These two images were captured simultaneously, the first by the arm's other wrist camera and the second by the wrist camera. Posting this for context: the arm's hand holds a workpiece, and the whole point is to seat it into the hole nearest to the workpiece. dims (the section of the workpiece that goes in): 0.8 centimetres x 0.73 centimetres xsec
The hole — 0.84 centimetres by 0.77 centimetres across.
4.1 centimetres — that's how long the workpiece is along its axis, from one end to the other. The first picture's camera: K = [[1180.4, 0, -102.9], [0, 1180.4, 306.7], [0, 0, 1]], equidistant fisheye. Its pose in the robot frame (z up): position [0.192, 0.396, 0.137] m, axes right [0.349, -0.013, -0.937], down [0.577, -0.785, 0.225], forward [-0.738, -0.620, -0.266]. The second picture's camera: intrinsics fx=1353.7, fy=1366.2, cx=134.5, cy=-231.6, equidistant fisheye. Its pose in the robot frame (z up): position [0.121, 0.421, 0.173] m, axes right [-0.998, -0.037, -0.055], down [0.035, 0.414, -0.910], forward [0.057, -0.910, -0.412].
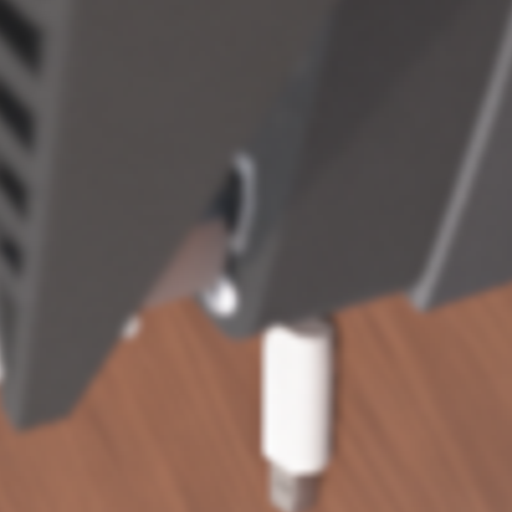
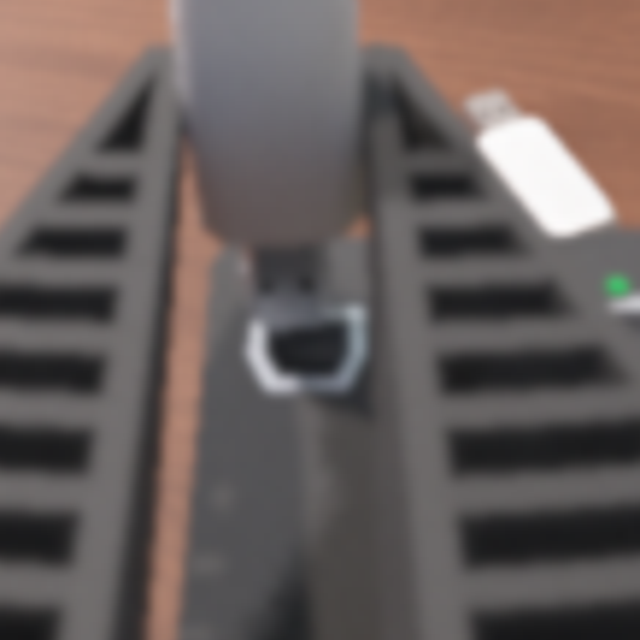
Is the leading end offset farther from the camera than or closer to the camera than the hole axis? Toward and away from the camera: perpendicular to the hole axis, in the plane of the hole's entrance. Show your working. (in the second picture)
The second picture: leading end at x=289, y=300, hole at x=307, y=347
The first picture: leading end at x=204, y=231, hole at x=221, y=184
Let g be the gap along the axis, d the offset away from the second picture's camera, and s the offset to the right in the second picture
s ≈ -1.8 mm
In the second picture it looks 4.5 mm out along the axis: 0.66 g + 0.75 d + 0.01 s = 4.5
In the first picture it looks 4.1 mm across the axis (down is positive): 0.74 d - 0.67 s = 4.1
Solving: g = 2.4 mm, d = 3.9 mm
=> Farther
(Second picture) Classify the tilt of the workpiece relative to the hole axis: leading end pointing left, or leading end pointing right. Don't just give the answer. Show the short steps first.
Leading end at x=289, y=300
30 mm back along its center line: x=267, y=46
If it were straight, that would be at x=293, y=46
The difference has a component of 25.8 px left
At about 12.26 px/mm, that's 25.8 / 12.26 = 2.1 mm
Its back end leans asin(2.1 / 30) = 4° that way, so its leading end points right
=> Right
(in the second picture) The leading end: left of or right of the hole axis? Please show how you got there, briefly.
Leading end at x=289, y=300, hole at x=307, y=347
Gap along the axis ≈ 2.3 mm
Pushed straight in, it lands at x=289, y=316
Its miss has a component of 18.8 px left
Scale that way ≈ 10.6 px/mm
Offset = 18.8 / 10.6 = 1.8 mm
=> Left
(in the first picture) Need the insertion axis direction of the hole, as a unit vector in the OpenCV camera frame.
[0.94, -0.23, 0.27]
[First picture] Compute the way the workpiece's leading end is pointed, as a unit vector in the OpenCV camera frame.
[0.91, -0.27, 0.31]
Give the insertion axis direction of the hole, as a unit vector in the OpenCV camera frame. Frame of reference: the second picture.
[0.06, 0.91, 0.41]
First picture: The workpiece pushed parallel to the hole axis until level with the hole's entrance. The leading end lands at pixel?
x=223, y=226
